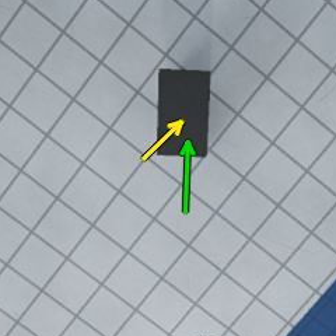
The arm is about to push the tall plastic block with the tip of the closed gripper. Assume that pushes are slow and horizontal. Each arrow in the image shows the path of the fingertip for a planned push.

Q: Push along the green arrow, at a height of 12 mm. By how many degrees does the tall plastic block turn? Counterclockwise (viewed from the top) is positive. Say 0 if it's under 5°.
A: 0

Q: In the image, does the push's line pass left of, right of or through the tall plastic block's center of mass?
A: Through it
